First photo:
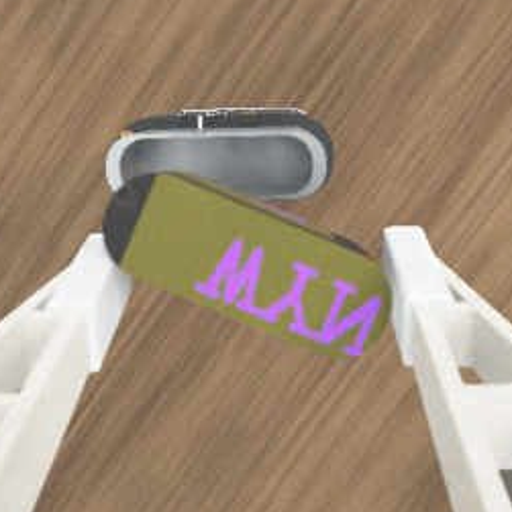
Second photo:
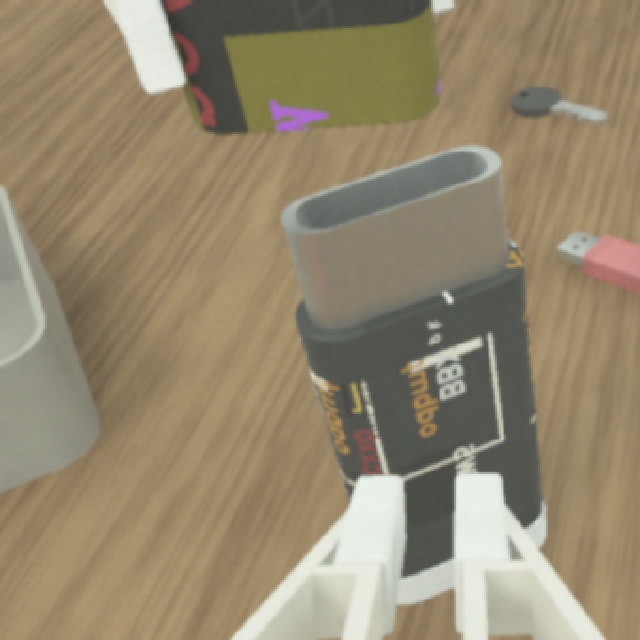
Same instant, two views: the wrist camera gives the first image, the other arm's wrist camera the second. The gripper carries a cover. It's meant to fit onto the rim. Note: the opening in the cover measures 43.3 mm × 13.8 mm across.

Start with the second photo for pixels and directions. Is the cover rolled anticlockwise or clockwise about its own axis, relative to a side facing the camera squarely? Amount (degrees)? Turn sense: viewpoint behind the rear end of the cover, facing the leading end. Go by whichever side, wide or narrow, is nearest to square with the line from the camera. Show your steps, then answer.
Across its leading end, its midline runs from (195, 113) to (440, 96)
Square to the camera, that would run from (193, 126) to (438, 83)
So it's rolled about 12° clockwise
Final answer: 12° clockwise
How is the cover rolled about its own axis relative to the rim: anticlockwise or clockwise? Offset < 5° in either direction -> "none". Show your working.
Across its leading end, its midline runs from (195, 113) to (440, 96)
Matched to the rim, that would run from (196, 140) to (431, 71)
So it's rolled about 24° clockwise
Final answer: clockwise
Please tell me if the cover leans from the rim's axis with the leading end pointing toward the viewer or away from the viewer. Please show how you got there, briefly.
If it were straight, the cover would be seen about 65° from end-on
It's seen about 61° from end-on
Its rear end leans 65 - 61 = 4° toward the viewer, so its leading end points away from the viewer
Final answer: away
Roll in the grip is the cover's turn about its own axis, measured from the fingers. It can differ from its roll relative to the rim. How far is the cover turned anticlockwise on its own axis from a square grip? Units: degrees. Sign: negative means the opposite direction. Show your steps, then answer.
Across its leading end, its midline runs from (195, 113) to (440, 96)
Square in the fingers, that would run from (196, 140) to (431, 71)
So it's rolled about 24° clockwise
Final answer: -24
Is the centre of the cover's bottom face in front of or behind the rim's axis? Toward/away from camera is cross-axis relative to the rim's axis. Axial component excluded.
behind
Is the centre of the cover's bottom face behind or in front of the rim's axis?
behind
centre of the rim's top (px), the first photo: (216, 166)
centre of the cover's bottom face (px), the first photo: (254, 248)
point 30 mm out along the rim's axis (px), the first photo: (202, 182)
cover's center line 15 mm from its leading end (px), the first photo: (250, 258)
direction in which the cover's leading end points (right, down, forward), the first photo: [0.01, -0.06, 1.00]
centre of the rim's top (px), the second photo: (392, 188)
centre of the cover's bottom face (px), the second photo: (317, 105)
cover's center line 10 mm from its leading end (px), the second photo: (306, 53)
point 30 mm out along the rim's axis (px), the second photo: (362, 26)
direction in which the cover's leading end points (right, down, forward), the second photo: [0.08, 0.64, 0.76]
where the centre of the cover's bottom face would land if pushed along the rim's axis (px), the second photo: (331, 167)
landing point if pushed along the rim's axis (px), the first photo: (256, 236)
